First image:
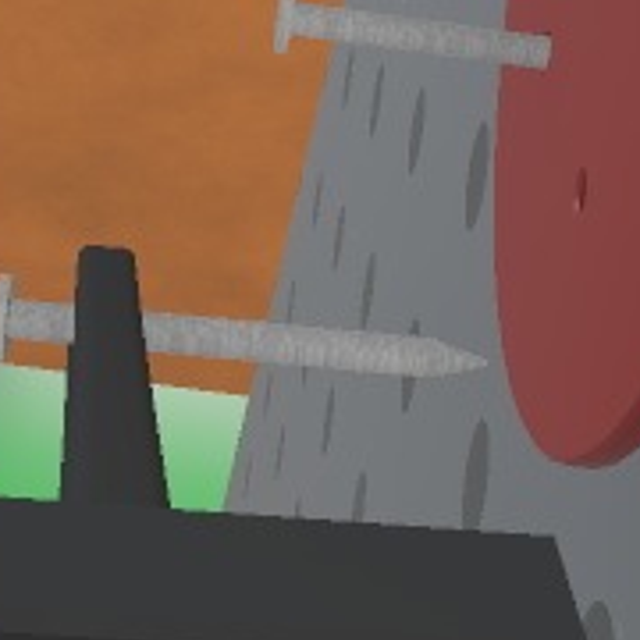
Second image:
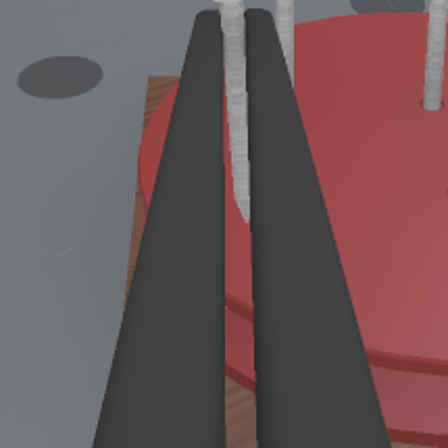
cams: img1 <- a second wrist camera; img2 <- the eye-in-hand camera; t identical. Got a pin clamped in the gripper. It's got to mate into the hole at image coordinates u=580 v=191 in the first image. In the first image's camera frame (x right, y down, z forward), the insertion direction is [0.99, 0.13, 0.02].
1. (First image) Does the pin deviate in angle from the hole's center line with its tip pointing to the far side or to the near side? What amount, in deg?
1 degree to the near side
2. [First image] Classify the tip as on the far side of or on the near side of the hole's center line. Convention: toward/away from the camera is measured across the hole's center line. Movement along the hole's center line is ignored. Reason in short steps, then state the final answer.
The first image: tip at (487, 363), hole at (580, 191)
The second image: tip at (246, 222), hole at (293, 197)
Let g be the gap along the axis, d the offset away from the first image's camera, and s the offset downward in the first image
s ≈ 14.0 mm
In the first image it looks 4.9 mm out along the axis: 0.98 g + 0.21 d - 0.01 s = 4.9
In the second image it looks -6.4 mm across the axis (right is positive): -0.56 d - 0.83 s = -6.4
Solving: g = 7.1 mm, d = -9.3 mm
Answer: Near side
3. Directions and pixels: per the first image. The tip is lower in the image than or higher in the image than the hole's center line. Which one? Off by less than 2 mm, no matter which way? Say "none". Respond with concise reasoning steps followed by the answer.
Tip at (487, 363), hole at (580, 191)
Gap along the axis ≈ 7.2 mm
Pushed straight in, it lands at (582, 376)
Its miss has a component of 182.0 px toward the bottom of the picture
Scale that way ≈ 13.01 px/mm
Offset = 182.0 / 13.01 = 14.0 mm
Answer: Lower
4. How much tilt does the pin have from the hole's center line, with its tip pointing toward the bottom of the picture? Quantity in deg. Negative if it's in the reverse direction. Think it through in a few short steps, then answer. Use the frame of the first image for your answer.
Tip at (487, 363)
30 mm back along its center line: (86, 325)
If it were straight, that would be at (88, 309)
The difference has a component of 16.9 px toward the bottom of the picture
At about 13.45 px/mm, that's 16.9 / 13.45 = 1.3 mm
Its back end leans asin(1.3 / 30) = 2° that way, so its tip points toward the top of the picture
Answer: -2
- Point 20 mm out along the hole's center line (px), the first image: (330, 157)
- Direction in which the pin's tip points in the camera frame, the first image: [1.00, 0.09, 0.00]
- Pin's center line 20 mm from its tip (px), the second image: (238, 98)
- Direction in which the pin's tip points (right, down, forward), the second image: [0.05, 0.90, 0.43]
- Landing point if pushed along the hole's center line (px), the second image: (247, 263)
